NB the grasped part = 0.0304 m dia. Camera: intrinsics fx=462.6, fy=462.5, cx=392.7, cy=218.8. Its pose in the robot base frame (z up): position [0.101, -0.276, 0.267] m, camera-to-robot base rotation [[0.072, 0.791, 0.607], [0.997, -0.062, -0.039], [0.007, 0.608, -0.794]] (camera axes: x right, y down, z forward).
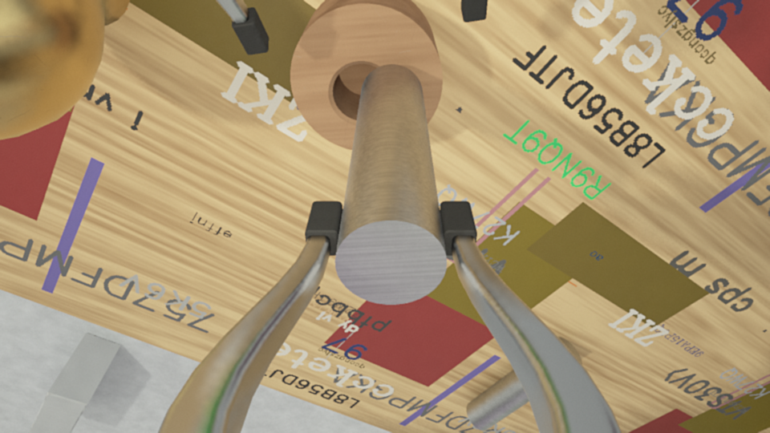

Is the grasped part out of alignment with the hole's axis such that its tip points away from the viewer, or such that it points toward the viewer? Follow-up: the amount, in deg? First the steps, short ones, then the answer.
Tip at [391, 95]
50 mm back along its center line: [391, 141]
If it were straight, that would be at [392, 144]
The difference has a component of 2.8 px toward the viewer
At about 2.22 px/mm, that's 2.8 / 2.22 = 1.3 mm
Its tail end leans asin(1.3 / 50) = 1° that way, so its tip points away from the viewer
=> Away, 1°
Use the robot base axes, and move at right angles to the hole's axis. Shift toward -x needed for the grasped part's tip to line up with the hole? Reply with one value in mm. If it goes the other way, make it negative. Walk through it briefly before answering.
Move to the right ≈ -14.6 mm, along [0.14, 0.99, 0.00]
Move away from the viewer ≈ 4.1 mm, along [0.99, -0.14, 0.00]
x: -14.6 × 0.14 + 4.1 × 0.99 = 2.0 mm
=> -2.0
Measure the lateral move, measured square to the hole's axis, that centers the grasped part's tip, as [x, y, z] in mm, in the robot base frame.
[1.9, -15.1, 0.0]
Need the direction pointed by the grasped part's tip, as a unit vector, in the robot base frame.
[0.03, 0.00, -1.00]
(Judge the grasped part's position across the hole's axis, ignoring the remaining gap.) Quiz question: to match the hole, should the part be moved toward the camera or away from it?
Away from it
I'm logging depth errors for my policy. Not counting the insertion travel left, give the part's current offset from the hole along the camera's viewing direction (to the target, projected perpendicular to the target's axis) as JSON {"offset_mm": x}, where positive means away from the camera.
{"offset_mm": -4.1}
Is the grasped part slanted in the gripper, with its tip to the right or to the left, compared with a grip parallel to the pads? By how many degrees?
0°
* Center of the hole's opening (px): [362, 95]
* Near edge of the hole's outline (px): [363, 65]
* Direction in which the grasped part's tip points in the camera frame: [0.00, -0.59, 0.81]
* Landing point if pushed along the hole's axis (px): [391, 89]
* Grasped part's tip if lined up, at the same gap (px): [361, 101]
